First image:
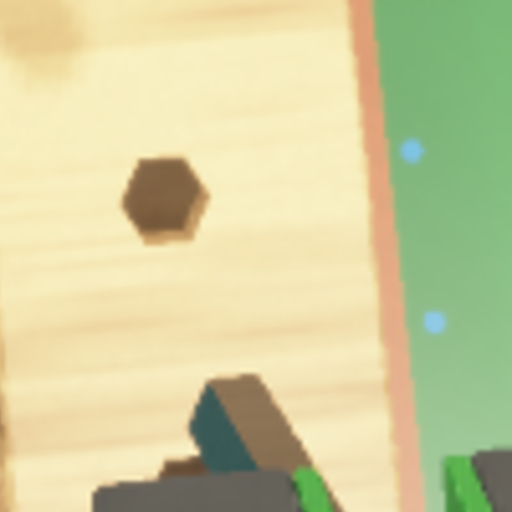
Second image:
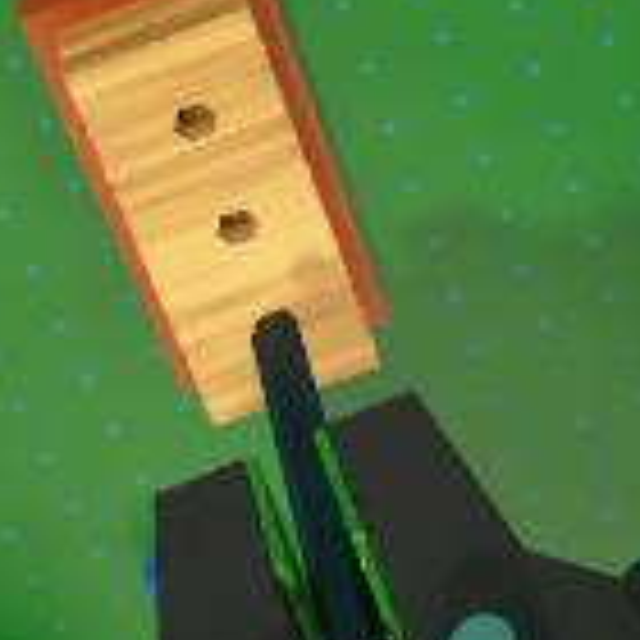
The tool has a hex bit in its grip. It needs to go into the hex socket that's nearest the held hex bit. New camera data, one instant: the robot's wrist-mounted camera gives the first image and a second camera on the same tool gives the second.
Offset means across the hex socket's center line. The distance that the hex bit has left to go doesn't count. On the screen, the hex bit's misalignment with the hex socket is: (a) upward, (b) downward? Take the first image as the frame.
(b) downward
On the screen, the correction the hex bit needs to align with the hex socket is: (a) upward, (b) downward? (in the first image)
(a) upward
